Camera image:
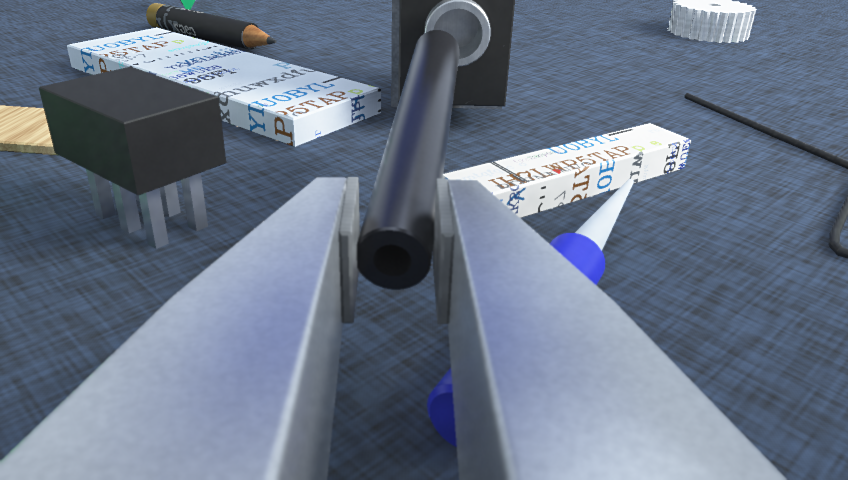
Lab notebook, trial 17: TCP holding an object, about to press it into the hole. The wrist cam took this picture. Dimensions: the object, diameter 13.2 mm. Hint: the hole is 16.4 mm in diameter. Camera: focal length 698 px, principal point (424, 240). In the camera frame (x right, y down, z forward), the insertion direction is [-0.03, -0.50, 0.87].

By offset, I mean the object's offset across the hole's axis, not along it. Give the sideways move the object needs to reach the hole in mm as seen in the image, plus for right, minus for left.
+7.9 mm
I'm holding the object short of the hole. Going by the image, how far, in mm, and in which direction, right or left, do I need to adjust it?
7.9 mm, right
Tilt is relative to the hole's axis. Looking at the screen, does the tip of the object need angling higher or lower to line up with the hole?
Lower
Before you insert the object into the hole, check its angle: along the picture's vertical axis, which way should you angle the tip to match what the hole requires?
Down
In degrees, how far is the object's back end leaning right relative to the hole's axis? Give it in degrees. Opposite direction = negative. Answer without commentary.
-7
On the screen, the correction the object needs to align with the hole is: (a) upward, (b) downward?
(b) downward
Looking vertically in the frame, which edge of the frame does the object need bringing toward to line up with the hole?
The bottom edge
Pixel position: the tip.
(437, 52)
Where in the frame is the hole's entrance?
(457, 34)
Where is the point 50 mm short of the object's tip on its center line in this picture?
(421, 123)
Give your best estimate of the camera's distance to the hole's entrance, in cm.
23.9 cm
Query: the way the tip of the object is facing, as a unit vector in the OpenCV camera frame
[0.09, -0.56, 0.83]
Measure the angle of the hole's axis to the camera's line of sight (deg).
14°
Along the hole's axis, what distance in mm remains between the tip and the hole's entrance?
Unclear when looking along the axis: probably 7 to 32 mm. A side view would settle it.
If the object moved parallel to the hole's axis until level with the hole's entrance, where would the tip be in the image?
(433, 30)
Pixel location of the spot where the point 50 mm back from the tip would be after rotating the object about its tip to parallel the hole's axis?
(446, 108)
